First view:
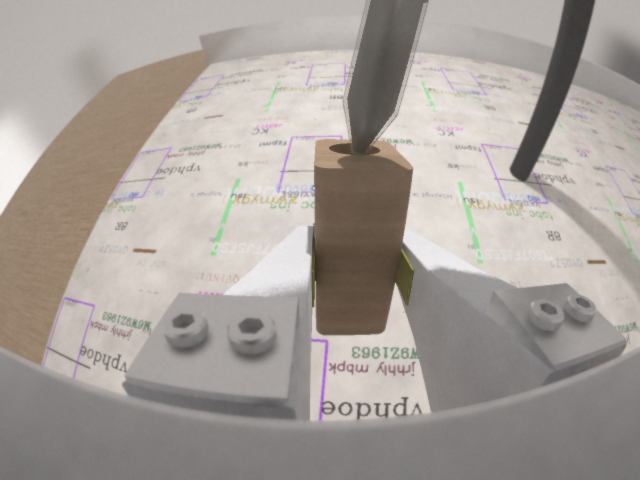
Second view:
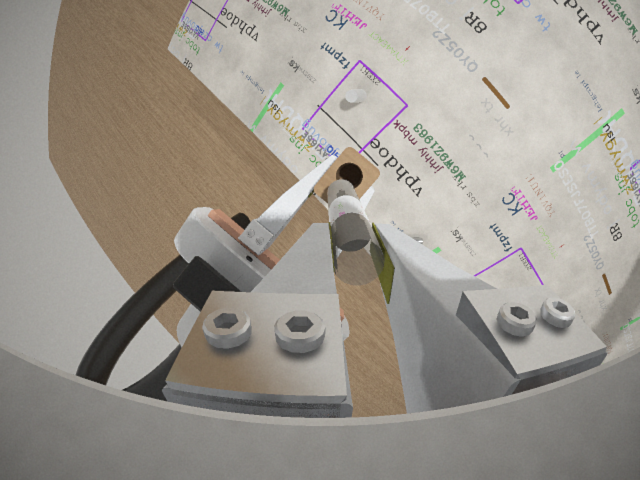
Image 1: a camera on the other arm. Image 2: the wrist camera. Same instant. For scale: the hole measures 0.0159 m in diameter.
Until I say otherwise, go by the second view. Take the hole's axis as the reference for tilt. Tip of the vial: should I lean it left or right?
Right.

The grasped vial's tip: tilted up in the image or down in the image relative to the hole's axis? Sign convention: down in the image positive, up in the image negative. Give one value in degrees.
-10

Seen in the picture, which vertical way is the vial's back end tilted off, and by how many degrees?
Down, 10°

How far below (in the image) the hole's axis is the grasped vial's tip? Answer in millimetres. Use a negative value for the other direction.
7

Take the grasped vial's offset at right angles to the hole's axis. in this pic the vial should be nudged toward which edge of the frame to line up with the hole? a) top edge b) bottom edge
a
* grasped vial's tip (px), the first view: (357, 154)
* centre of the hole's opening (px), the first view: (354, 148)
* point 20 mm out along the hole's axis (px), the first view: (356, 84)
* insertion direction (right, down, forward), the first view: [0.00, 0.85, 0.52]
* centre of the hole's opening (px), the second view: (349, 176)
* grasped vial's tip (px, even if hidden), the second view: (339, 187)
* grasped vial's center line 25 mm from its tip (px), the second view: (342, 198)
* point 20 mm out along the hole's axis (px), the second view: (348, 176)
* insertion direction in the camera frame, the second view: [0.12, -0.24, 0.96]
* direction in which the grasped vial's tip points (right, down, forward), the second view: [0.00, -0.40, 0.91]
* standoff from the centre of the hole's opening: 1 mm
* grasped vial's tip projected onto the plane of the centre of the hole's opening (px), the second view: (339, 187)
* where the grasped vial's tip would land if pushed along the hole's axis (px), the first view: (357, 155)

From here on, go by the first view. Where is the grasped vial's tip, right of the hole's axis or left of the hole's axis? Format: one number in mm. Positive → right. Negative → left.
1

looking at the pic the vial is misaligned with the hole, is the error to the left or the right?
to the right
